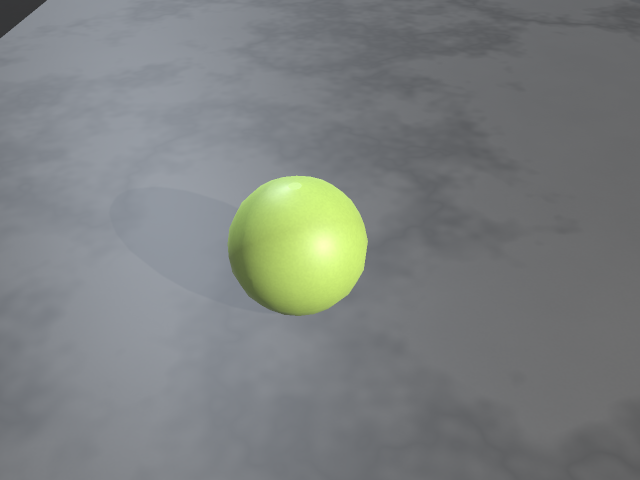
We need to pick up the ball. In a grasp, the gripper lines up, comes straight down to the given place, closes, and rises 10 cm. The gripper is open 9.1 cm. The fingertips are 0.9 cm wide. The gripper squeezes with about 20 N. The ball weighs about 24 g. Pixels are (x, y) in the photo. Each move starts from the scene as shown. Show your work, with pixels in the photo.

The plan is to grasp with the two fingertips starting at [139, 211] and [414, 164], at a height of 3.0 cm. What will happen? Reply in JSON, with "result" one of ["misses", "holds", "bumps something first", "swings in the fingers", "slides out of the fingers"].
Way in: clear.
The fingers overlap it by 0.5 cm from their tips.
They meet a corner or a slope.
That's too steep for friction to hold.
Answer: {"result": "slides out of the fingers"}

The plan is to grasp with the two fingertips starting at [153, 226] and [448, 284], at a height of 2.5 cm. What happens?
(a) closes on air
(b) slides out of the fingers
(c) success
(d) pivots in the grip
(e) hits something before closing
Way in: clear.
The fingers overlap it by 1.6 cm from their tips.
Width at the pads: 3.9 cm
Once gripped, the pads press on it about 15° from head-on.
Weight: about 24 g
Center of mass: [297, 245], 0.9 cm horizontally from the middle of where it's gripped
The pads can hold that.
Answer: c

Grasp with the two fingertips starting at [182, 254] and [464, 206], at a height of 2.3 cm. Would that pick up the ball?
Way in: clear.
The fingers overlap it by 2.0 cm from their tips.
Width at the pads: 4.1 cm
Once gripped, the pads press on it about 10° from head-on.
Weight: about 24 g
Center of mass: [297, 245], 0.3 cm horizontally from the middle of where it's gripped
The pads can hold that.
Answer: Yes

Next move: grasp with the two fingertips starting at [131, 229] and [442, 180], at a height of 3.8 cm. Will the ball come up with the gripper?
Way in: clear.
The fingers overlap it by 0.4 cm from their tips.
They meet a corner or a slope.
That's too steep for friction to hold.
Answer: No

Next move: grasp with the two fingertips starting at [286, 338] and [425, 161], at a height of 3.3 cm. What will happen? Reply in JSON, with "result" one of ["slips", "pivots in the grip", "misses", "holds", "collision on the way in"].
Way in: clear.
Between the pads: nothing. They close 0.2 cm to the side of it.
Answer: {"result": "misses"}
